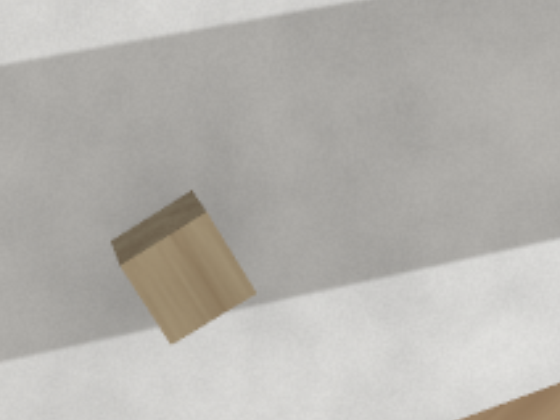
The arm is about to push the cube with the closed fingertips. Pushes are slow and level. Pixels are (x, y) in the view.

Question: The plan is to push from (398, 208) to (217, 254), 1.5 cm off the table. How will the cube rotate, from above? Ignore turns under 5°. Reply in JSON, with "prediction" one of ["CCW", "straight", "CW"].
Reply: {"prediction": "straight"}
